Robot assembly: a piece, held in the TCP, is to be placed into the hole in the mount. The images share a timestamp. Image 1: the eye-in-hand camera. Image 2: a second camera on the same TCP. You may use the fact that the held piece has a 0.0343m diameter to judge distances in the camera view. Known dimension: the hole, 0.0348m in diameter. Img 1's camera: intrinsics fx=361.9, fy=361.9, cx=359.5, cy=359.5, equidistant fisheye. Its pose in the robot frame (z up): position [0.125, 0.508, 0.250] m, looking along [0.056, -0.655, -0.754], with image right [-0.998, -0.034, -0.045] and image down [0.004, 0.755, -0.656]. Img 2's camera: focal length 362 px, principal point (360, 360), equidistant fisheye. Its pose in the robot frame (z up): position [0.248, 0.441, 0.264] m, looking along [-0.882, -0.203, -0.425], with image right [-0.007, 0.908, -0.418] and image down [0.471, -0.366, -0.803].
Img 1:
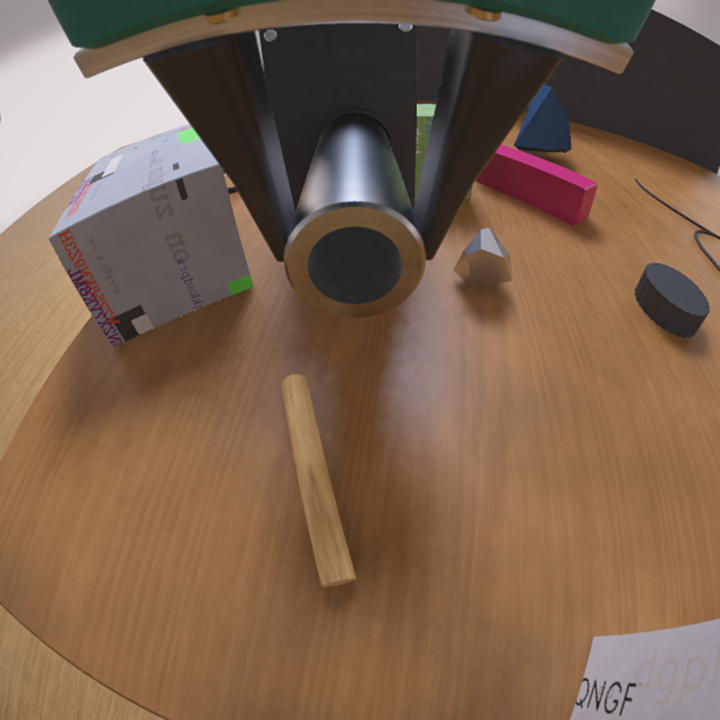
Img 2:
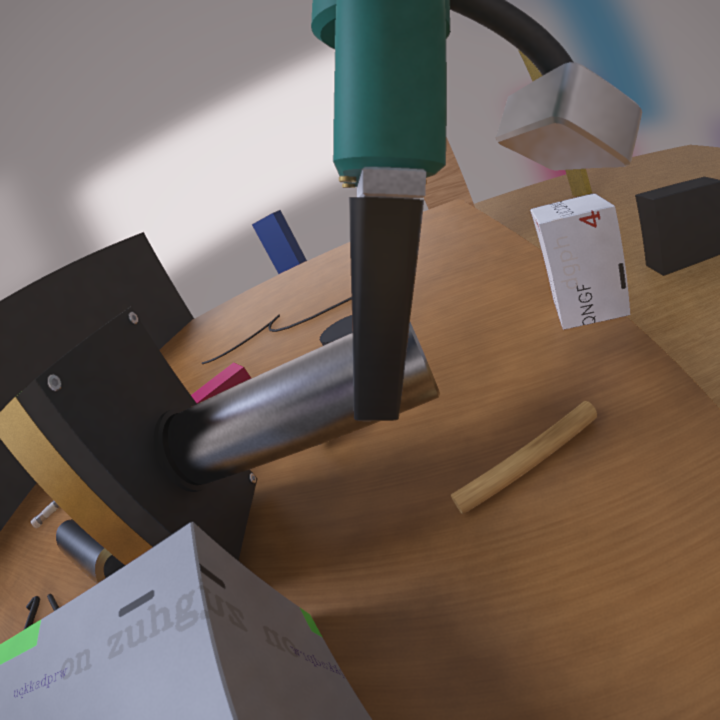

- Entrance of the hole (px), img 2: (189, 448)
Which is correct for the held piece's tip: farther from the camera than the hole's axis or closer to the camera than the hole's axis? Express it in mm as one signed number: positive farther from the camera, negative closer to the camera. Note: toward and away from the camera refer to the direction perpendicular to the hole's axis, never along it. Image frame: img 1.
0
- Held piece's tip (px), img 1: (353, 147)
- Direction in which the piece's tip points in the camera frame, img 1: [-0.02, -0.75, 0.66]
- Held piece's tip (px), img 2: (194, 447)
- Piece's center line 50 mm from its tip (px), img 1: (354, 182)
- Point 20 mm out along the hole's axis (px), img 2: (222, 435)
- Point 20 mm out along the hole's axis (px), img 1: (356, 156)
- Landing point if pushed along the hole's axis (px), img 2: (189, 449)
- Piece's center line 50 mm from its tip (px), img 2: (287, 410)
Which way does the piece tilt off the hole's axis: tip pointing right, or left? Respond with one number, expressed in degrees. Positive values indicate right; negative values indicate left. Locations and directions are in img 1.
0
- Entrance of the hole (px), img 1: (355, 145)
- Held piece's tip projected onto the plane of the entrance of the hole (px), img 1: (353, 145)
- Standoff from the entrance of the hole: 4 mm
